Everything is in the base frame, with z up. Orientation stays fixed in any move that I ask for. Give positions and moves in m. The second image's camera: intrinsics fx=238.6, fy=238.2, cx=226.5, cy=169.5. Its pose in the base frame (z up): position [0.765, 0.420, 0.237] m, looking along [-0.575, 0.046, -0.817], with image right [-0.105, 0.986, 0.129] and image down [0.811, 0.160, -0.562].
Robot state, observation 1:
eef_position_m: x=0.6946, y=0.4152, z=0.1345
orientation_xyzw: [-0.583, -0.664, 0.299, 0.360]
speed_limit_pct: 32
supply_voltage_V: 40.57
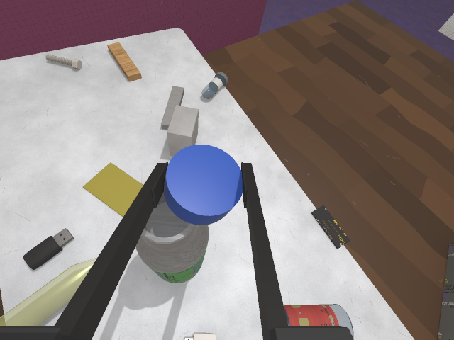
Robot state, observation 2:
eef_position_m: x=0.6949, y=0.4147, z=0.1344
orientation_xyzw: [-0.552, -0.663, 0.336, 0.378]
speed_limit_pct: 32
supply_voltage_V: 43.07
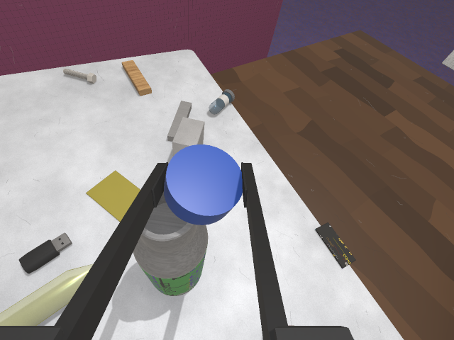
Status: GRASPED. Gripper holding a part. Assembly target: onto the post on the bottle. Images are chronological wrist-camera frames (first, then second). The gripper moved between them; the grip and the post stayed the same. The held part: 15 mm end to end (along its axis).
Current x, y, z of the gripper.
x=0.6949, y=0.4147, z=0.1344

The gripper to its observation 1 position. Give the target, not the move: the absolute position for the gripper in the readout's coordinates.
x=0.6946, y=0.4152, z=0.1345

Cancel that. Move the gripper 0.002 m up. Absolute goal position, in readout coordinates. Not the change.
x=0.6949, y=0.4147, z=0.1364
